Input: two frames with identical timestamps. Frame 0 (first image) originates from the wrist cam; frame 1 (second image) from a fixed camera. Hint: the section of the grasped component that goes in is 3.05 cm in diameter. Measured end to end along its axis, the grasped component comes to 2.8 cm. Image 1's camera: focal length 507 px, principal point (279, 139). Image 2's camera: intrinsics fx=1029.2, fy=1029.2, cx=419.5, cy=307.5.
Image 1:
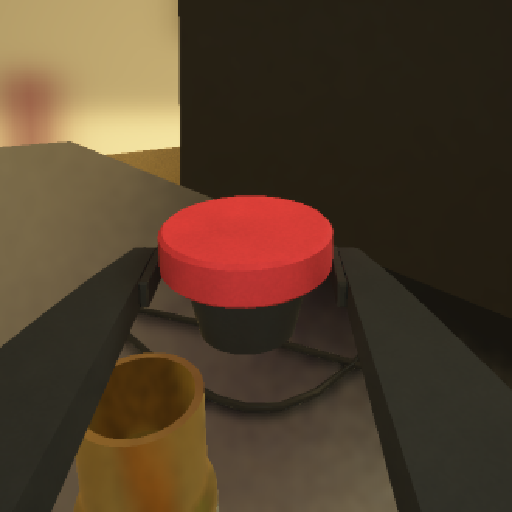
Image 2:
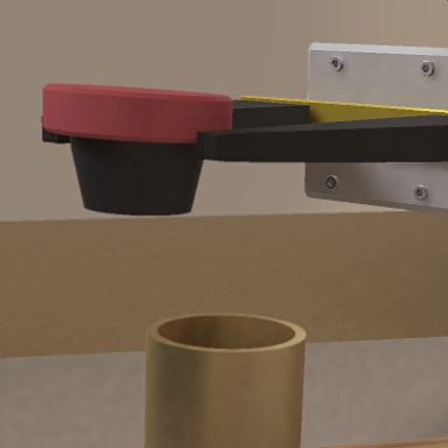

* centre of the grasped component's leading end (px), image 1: (248, 323)
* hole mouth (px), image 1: (139, 394)
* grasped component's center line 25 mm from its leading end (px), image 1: (246, 234)
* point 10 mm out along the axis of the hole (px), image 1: (136, 362)
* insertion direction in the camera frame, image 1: [0.00, 0.97, 0.24]
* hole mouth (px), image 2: (227, 331)
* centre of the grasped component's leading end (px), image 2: (138, 208)
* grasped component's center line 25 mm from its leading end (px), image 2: (139, 101)
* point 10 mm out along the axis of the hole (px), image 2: (228, 288)
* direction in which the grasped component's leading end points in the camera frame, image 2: [-0.07, 0.97, 0.22]
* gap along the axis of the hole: 24.0 mm
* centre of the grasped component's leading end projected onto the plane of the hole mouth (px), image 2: (137, 306)
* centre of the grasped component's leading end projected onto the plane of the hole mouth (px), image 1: (249, 402)
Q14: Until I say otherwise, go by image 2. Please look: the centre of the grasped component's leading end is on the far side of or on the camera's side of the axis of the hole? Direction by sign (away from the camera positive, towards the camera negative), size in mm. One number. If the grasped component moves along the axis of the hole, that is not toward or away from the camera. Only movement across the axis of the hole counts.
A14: 22.8
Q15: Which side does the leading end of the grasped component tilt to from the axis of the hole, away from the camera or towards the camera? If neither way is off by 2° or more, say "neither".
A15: neither
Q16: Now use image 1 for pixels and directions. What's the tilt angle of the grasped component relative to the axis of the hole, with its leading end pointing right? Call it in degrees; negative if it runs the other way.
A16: 0
